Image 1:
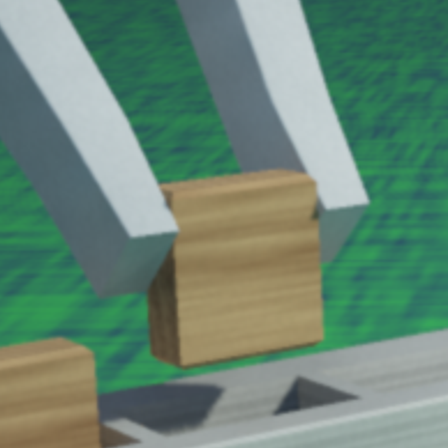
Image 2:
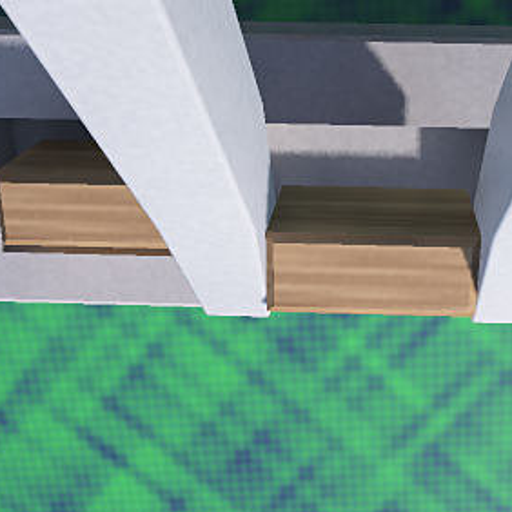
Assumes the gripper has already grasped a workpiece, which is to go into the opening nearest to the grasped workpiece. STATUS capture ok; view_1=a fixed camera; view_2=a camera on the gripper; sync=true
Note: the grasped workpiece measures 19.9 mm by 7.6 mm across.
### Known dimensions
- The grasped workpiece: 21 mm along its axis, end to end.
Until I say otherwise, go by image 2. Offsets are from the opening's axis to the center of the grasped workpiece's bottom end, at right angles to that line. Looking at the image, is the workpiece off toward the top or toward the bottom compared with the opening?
It's off toward the bottom of the image.
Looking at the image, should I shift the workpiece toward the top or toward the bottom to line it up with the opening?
Shift it toward the top of the image.
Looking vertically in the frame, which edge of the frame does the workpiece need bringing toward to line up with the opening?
The top edge
